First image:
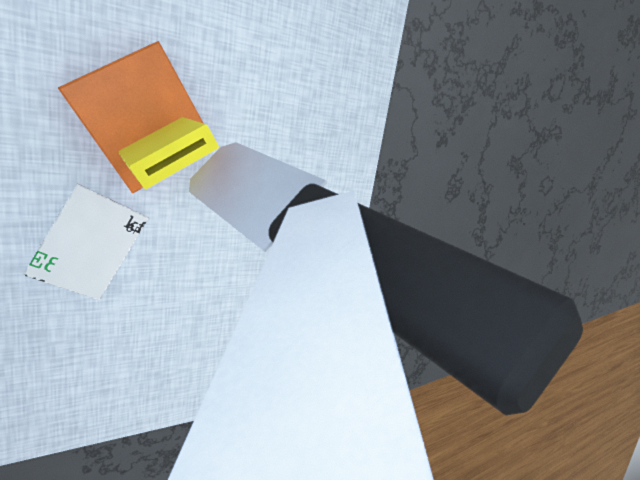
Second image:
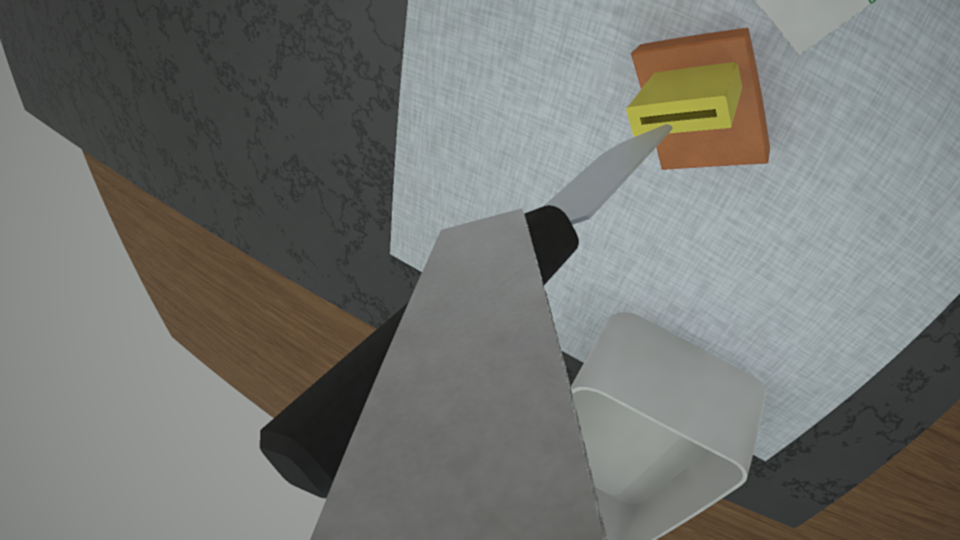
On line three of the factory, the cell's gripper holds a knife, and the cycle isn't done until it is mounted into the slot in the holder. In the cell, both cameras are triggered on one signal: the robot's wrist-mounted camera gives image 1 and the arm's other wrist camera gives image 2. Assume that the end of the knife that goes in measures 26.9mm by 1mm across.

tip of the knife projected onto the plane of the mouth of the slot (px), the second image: (658, 111)
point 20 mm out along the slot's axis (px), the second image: (665, 139)
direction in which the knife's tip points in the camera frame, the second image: [0.57, -0.52, 0.64]
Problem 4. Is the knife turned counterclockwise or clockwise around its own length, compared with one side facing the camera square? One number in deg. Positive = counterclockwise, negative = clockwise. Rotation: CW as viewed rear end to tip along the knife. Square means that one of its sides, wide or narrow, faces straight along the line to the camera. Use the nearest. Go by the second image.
-19
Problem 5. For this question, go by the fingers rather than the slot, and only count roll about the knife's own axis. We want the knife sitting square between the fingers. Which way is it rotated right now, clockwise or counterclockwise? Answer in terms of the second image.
Right now it's rotated counterclockwise, by 20°.
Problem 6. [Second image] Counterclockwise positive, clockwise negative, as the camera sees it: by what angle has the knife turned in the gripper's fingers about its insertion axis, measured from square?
20°
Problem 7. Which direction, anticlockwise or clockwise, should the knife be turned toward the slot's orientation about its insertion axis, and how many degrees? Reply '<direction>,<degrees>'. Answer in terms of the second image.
clockwise,16
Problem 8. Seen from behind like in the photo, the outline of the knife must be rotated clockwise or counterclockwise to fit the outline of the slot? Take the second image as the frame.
clockwise
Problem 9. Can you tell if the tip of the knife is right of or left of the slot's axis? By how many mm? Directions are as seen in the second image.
7.2 mm left
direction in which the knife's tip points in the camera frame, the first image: [-0.57, -0.35, 0.74]
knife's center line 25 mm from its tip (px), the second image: (616, 160)
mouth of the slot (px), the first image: (176, 156)
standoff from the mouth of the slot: 21.0 mm
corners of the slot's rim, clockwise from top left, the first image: (144, 170), (203, 137), (206, 143), (148, 176)
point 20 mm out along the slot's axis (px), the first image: (187, 164)
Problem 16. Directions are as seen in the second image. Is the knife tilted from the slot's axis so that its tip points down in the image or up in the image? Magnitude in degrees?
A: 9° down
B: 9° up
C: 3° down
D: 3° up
C
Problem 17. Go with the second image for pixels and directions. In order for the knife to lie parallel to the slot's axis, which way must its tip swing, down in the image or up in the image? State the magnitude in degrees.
3° up
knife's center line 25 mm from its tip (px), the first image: (231, 177)
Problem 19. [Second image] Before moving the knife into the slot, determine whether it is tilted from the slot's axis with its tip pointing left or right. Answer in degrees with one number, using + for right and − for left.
5
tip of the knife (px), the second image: (644, 133)
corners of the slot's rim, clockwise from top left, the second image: (639, 117), (715, 108), (717, 117), (641, 124)
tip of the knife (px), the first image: (205, 163)
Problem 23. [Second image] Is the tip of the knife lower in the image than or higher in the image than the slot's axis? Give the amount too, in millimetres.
0.1 mm higher
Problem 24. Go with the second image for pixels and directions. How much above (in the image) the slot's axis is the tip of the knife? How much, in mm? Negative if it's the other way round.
0.1
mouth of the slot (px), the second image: (677, 116)
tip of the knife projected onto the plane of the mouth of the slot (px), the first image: (192, 155)
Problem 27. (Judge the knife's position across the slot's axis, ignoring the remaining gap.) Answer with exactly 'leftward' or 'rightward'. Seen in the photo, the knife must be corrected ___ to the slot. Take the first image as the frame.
leftward
